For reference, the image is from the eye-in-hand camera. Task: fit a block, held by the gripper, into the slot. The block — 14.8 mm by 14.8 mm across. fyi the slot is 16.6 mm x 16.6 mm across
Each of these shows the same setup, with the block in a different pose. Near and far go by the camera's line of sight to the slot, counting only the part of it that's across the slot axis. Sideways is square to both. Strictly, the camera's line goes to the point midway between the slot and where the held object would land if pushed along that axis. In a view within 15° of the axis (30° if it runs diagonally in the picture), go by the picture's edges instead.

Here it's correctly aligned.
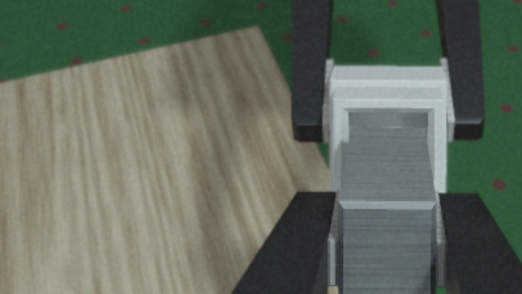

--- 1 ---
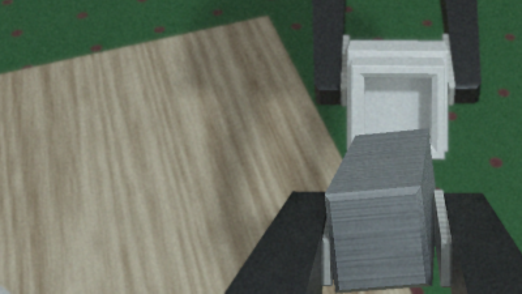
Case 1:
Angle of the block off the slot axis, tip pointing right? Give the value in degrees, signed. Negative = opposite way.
4.8
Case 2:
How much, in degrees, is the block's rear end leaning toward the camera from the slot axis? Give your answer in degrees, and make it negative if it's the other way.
4.3

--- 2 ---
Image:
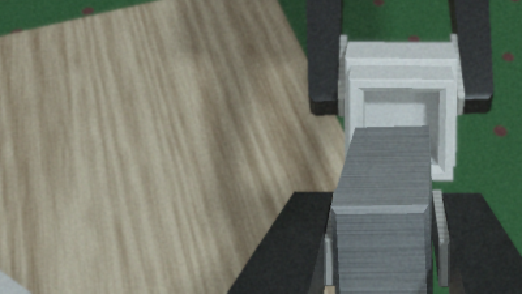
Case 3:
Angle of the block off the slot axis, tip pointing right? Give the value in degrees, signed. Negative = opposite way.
3.1
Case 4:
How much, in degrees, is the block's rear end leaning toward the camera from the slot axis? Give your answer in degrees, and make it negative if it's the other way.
3.7

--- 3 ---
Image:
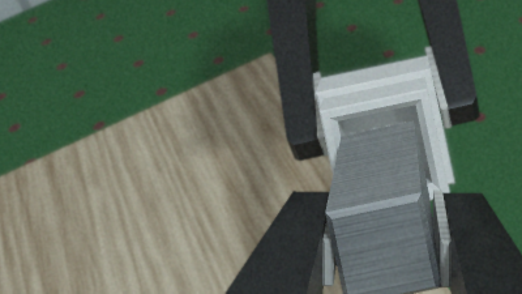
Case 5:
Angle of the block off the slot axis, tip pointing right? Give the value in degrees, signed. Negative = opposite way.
0.0
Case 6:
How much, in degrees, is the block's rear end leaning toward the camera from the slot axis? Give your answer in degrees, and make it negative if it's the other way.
0.0

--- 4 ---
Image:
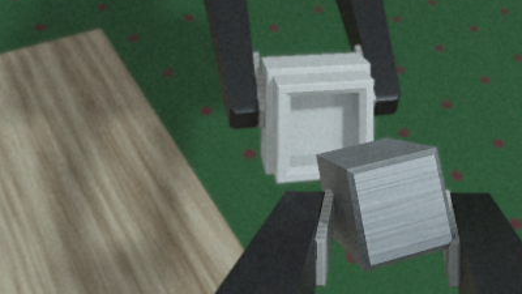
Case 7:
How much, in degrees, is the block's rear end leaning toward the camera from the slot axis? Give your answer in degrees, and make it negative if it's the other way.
14.7

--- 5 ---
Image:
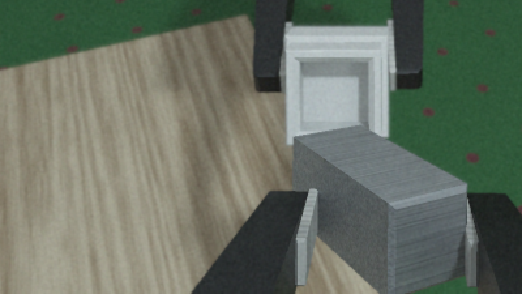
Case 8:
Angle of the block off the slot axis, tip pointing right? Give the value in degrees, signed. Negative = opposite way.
-30.2

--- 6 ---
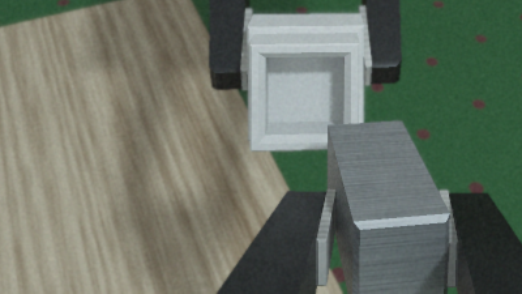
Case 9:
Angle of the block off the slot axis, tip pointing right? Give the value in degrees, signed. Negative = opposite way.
-5.5
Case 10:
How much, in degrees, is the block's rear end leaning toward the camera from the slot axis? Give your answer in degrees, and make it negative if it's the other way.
-3.3

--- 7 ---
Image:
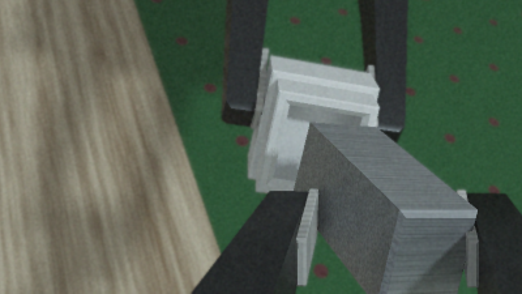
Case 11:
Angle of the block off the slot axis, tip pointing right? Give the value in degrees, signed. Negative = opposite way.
-15.9
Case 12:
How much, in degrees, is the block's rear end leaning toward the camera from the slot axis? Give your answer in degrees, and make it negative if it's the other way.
-8.2
